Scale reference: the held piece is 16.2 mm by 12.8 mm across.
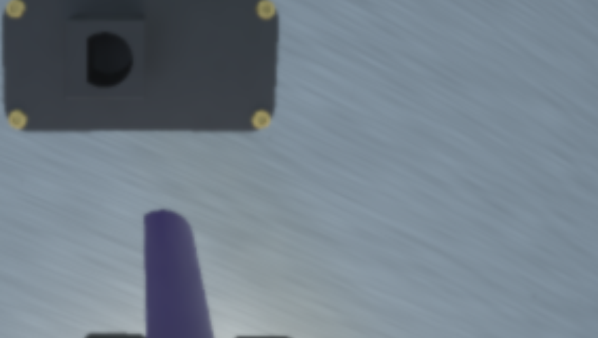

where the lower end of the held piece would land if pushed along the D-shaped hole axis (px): x=156, y=174
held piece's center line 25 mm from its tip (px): x=165, y=274
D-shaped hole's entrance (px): x=104, y=60
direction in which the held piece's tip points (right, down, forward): [-0.09, -0.41, 0.91]
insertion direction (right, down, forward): [-0.09, -0.41, 0.91]

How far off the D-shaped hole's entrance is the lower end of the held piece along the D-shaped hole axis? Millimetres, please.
Hard to tell from nearly end-on: probably 50 to 78 mm. A side view would settle it.

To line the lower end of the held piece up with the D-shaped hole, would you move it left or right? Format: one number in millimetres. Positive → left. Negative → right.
16

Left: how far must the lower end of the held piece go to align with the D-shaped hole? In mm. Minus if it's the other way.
16
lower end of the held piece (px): x=162, y=239

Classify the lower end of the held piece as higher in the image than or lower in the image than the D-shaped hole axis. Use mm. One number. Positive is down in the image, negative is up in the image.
39

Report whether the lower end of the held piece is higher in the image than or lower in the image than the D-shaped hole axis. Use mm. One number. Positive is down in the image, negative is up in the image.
39
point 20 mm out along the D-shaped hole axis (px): x=101, y=66
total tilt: 0.0°
